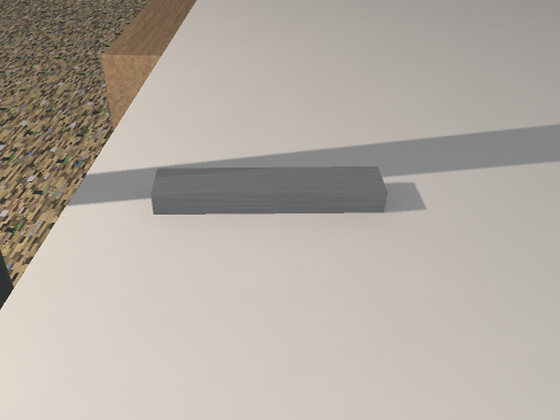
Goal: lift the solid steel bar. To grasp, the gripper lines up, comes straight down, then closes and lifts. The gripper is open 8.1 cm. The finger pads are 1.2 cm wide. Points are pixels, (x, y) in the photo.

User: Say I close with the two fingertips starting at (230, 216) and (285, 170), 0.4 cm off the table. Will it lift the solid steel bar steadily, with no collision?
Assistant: No
